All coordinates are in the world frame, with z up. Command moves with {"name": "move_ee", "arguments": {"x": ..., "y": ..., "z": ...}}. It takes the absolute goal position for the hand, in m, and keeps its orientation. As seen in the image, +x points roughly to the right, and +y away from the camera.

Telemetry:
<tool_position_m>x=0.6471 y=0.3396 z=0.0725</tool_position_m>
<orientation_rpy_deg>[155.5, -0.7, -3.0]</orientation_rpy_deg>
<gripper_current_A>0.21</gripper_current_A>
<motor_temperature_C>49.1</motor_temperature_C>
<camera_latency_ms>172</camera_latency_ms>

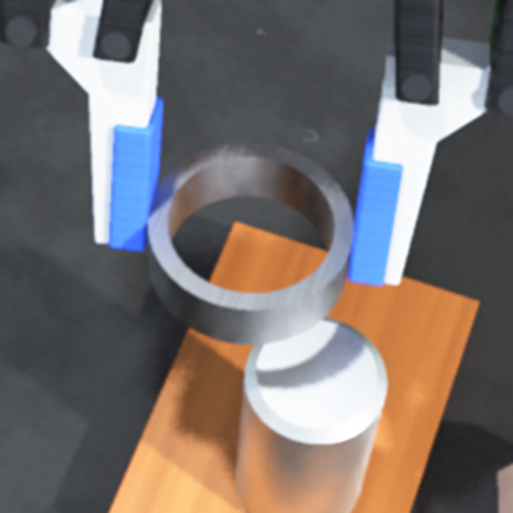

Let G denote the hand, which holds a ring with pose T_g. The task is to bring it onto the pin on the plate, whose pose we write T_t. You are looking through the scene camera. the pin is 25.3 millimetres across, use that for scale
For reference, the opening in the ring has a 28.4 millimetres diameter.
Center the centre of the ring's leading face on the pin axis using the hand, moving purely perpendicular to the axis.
{"name": "move_ee", "arguments": {"x": 0.6610, "y": 0.3246, "z": 0.0725}}
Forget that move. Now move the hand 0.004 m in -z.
{"name": "move_ee", "arguments": {"x": 0.6471, "y": 0.3396, "z": 0.0685}}
